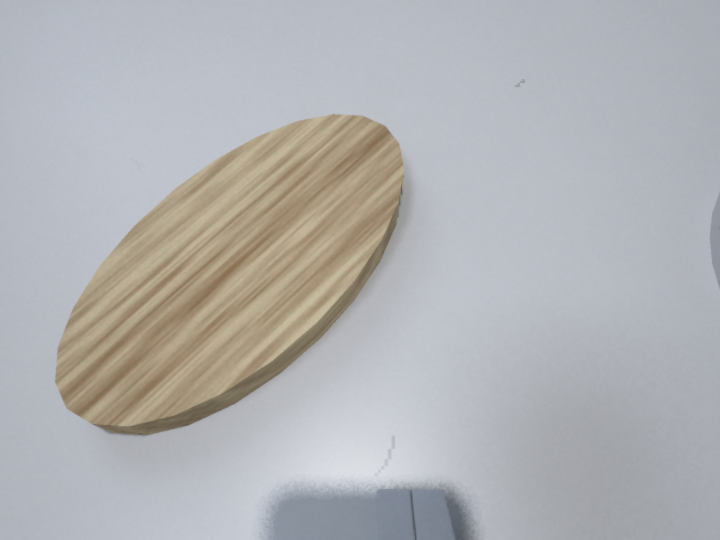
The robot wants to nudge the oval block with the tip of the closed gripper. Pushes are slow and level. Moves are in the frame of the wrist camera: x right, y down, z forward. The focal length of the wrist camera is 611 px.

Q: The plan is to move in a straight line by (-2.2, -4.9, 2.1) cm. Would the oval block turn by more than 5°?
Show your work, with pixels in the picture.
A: The push goes from (409, 513) to (310, 273).
In the picture, it goes mostly up.
The center of mass is at (246, 263).
The push's line passes right of the center of mass.
Pushing up, right of the center of mass, turns it counterclockwise.
Answer: Yes.
